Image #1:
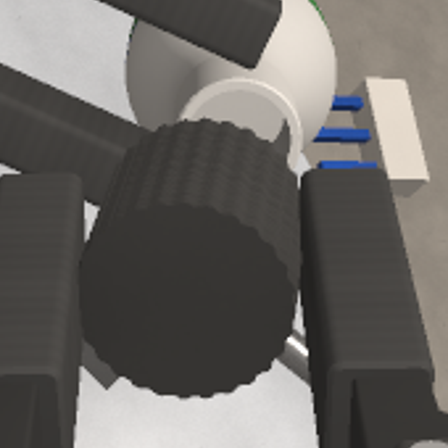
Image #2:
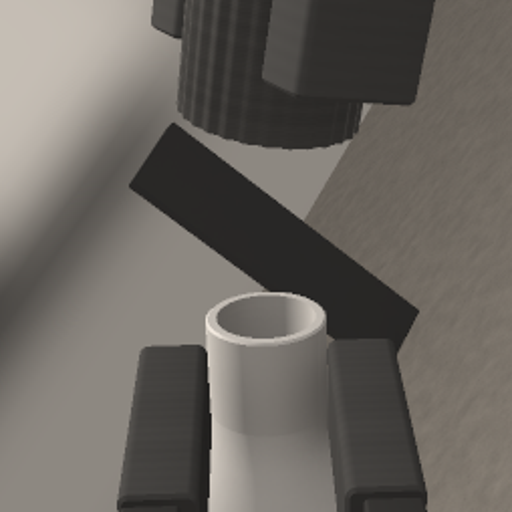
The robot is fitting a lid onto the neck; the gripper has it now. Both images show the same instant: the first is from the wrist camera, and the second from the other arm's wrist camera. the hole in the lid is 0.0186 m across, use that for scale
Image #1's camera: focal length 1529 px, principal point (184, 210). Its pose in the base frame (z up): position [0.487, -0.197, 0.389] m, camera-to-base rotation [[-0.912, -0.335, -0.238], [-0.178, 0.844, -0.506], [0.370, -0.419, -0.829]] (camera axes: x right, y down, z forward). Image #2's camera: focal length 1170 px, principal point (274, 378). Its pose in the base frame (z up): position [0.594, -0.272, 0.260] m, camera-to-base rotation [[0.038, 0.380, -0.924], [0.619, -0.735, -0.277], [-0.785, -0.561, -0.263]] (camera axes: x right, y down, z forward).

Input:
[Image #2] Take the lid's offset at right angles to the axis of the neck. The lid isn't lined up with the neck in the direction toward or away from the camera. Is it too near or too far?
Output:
Too near
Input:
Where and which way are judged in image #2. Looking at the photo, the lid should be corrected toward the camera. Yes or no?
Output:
No
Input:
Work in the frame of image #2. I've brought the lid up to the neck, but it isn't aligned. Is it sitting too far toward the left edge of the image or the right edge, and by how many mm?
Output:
The right edge, 1.2 mm
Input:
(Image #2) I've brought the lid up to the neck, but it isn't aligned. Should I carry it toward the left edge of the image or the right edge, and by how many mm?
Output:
The left edge, 1.2 mm
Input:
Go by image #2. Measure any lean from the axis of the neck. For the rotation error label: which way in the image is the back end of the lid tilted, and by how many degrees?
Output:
Right, 9°
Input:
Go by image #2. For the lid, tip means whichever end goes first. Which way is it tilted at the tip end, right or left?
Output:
left
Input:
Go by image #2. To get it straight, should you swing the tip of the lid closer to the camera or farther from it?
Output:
closer
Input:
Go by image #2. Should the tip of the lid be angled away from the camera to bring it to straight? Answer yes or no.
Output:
no
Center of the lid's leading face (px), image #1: (205, 210)
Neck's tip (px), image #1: (238, 141)
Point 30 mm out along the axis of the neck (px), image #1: (246, 214)
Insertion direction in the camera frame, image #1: [0.00, -0.34, 0.94]
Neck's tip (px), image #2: (265, 316)
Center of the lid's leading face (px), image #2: (268, 114)
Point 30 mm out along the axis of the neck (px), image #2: (258, 112)
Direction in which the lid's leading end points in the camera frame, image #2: [-0.12, 0.84, 0.53]
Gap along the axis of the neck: 31.1 mm
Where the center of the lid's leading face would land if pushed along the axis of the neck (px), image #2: (275, 330)
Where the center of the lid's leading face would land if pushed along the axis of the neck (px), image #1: (202, 134)
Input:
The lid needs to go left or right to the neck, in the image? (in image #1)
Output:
Right
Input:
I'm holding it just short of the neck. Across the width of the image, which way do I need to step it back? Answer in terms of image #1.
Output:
To the right.
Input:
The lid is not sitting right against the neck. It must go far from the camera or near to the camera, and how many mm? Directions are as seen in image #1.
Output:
Far from the camera, by 1.3 mm.
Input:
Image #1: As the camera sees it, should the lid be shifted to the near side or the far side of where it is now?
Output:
the far side
